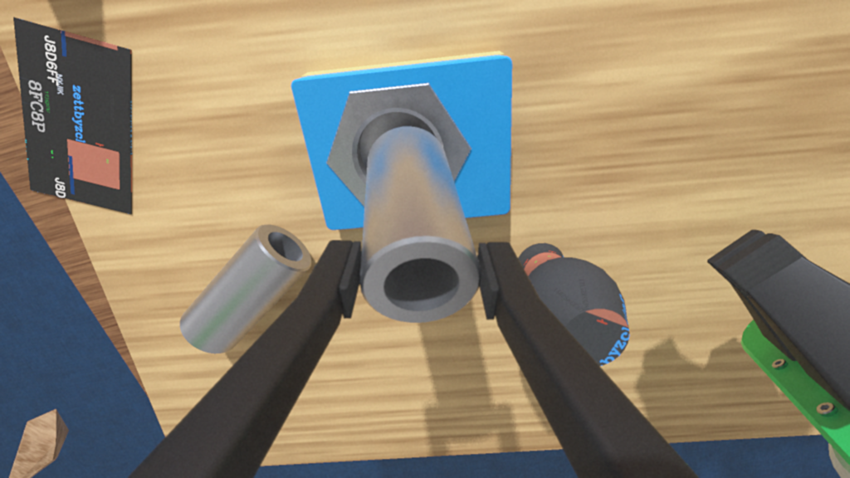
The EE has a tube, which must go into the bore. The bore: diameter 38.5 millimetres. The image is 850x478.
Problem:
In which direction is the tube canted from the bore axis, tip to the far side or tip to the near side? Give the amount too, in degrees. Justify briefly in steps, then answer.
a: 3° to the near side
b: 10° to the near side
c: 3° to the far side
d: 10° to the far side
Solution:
If it were straight, the tube would be seen about 17° from end-on
It's seen about 27° from end-on
Its tail end leans 27 - 17 = 10° to the far side, so its tip points to the near side
Answer: b
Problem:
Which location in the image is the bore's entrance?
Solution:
[398, 156]
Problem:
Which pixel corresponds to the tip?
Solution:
[407, 164]
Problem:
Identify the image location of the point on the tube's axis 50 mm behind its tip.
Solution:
[416, 238]
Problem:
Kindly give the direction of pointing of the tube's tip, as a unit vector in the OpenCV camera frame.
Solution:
[-0.09, -0.63, 0.77]
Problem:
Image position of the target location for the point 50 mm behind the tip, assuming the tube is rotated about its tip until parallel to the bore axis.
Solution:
[401, 212]
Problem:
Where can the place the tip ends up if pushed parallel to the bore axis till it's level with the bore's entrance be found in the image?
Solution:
[408, 155]
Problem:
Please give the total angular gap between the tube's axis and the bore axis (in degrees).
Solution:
12°
